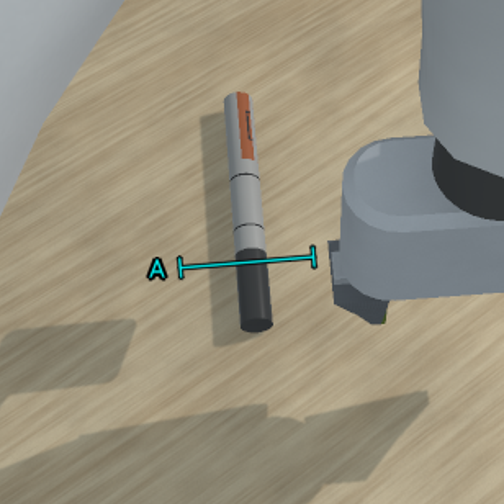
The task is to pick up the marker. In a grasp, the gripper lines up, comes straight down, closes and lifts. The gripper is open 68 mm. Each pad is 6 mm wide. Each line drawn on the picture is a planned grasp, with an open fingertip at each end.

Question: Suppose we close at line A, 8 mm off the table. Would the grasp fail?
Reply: No.
